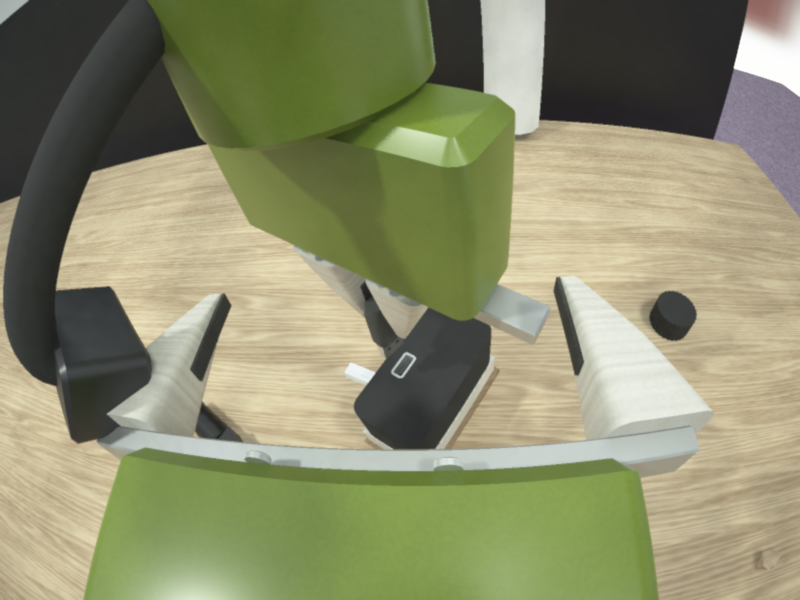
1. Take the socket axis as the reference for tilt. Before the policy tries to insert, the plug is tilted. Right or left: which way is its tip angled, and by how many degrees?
Left, 1.7 degrees

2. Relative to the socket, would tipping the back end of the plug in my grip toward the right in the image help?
No

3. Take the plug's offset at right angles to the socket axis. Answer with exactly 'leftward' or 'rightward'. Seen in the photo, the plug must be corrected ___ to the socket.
rightward

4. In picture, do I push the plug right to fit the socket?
Yes

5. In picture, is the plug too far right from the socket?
No

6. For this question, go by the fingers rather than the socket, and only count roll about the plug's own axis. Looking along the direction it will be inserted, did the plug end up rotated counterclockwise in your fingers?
No

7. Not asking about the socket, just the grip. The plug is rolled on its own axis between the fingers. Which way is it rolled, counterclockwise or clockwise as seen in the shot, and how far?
Clockwise, 9.0°

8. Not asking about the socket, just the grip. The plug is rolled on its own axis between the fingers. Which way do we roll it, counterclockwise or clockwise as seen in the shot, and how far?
Counterclockwise, 9.0°

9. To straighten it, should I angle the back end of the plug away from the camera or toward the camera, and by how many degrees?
Toward the camera, 2.0 degrees

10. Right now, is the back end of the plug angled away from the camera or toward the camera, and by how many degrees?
Away from the camera, 2.0 degrees

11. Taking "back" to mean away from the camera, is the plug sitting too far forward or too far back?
too far forward

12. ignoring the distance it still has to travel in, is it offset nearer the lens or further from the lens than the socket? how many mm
nearer the lens, 2.5 mm

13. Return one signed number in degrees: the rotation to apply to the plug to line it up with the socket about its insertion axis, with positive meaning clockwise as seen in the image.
-9.0

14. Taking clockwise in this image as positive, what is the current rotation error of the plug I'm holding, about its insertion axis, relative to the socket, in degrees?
+9.0°
